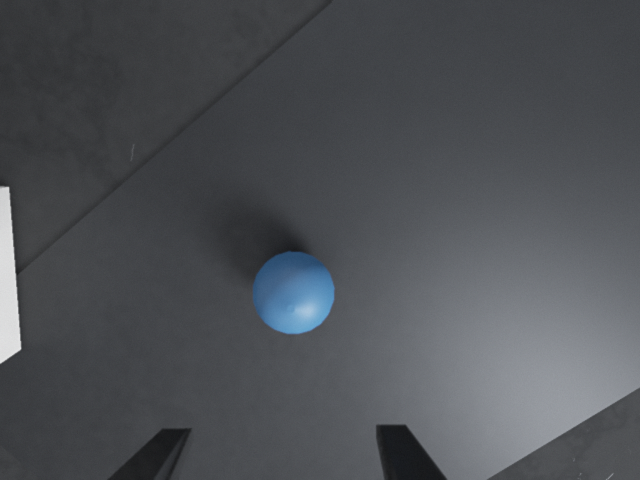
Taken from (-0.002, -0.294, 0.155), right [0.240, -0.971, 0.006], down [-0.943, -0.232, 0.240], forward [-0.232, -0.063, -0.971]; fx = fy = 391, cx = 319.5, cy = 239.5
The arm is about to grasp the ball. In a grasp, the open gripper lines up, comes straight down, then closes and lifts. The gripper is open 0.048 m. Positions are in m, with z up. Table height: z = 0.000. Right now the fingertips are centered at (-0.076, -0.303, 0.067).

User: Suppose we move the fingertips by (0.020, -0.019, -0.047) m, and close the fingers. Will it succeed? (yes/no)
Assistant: no

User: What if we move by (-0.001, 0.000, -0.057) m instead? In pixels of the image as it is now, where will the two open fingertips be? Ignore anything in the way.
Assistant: (236, 333) and (355, 331)

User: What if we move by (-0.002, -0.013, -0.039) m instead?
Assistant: (262, 369) and (394, 366)
